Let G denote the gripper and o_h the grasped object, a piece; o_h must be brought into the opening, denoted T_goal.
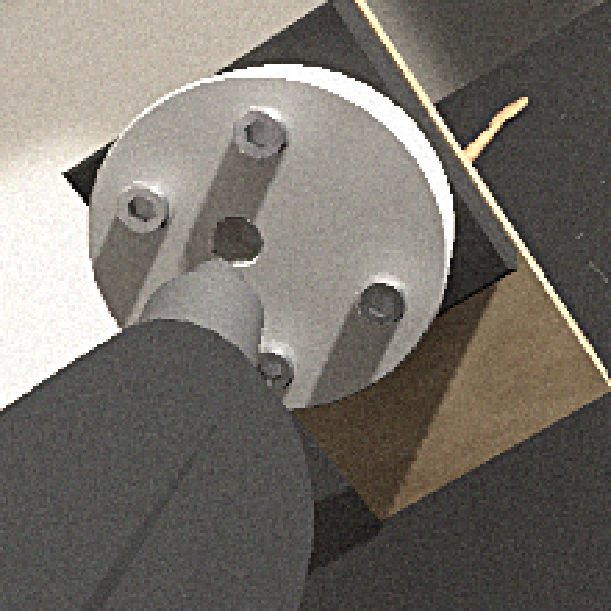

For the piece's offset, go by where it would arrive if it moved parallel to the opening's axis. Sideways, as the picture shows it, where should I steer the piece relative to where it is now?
Further left
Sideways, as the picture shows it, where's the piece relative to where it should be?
Too far right
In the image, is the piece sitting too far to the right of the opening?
Yes
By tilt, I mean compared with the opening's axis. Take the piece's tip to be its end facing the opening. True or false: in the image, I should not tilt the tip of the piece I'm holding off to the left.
True
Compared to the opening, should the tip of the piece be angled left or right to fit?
Right.
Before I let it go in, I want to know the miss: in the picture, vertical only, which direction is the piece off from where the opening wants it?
Down
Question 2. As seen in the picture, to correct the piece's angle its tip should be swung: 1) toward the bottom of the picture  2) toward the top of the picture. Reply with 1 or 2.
1
